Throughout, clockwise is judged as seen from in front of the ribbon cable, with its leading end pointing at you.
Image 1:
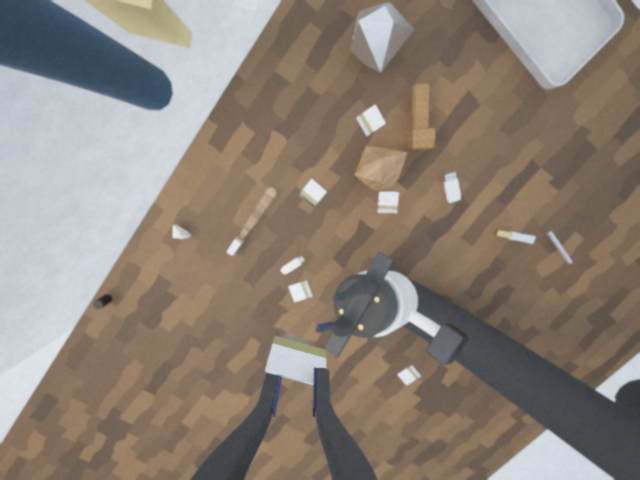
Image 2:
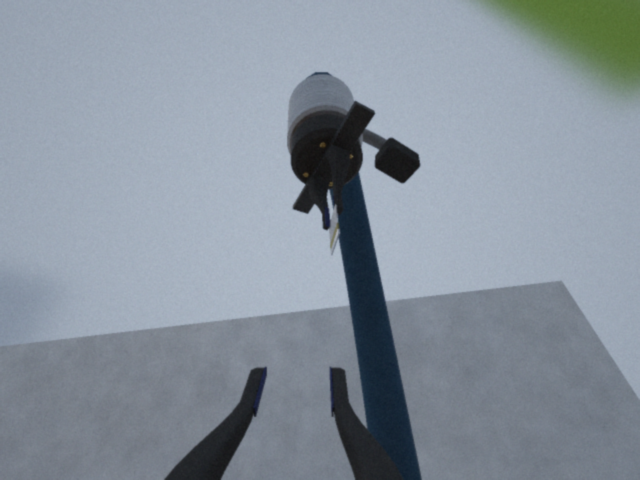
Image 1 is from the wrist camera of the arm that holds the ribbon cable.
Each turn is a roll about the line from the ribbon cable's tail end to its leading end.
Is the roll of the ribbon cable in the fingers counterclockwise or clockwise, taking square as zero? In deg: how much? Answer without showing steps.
17.9° counterclockwise
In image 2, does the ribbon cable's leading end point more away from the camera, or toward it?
toward
